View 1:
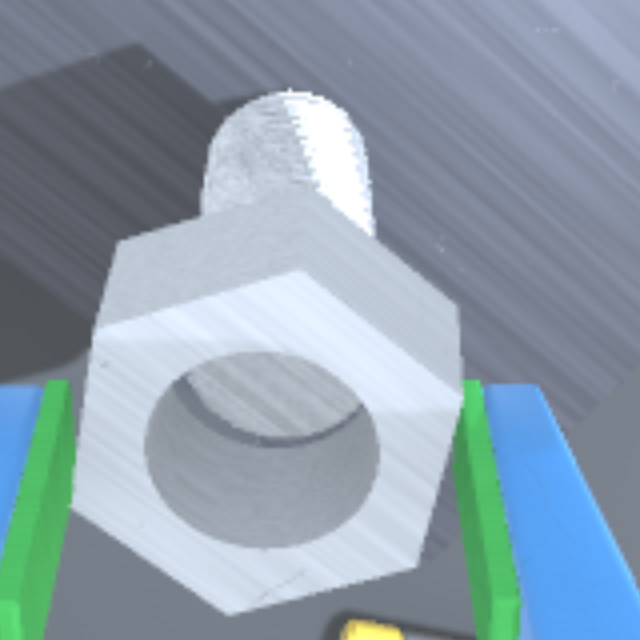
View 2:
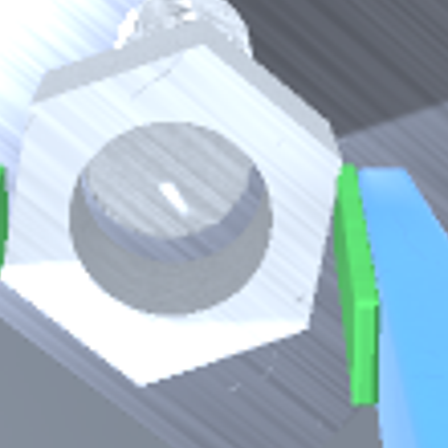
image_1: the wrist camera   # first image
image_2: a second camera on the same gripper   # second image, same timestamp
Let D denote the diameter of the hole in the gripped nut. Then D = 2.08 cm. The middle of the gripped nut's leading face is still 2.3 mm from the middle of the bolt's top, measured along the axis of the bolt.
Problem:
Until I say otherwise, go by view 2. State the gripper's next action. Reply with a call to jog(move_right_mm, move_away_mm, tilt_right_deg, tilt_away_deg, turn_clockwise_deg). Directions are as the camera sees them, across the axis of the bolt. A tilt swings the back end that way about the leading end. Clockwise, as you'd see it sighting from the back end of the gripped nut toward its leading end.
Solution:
jog(-1.1, -0.7, -1, 4, 0)
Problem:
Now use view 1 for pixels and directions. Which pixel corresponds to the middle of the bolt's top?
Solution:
[282, 354]
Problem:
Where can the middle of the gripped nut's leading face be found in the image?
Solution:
[272, 357]
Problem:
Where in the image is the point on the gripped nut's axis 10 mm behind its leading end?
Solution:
[266, 412]
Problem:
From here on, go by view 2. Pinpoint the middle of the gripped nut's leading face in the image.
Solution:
[173, 175]
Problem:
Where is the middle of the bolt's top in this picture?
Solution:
[166, 161]
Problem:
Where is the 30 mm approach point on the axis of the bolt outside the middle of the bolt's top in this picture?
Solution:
[148, 262]
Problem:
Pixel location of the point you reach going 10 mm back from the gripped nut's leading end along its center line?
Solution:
[172, 200]
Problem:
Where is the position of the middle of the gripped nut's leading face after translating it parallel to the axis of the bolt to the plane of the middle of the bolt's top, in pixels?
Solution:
[174, 168]
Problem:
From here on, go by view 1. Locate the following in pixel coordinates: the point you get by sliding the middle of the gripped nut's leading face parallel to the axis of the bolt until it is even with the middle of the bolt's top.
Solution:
[272, 346]
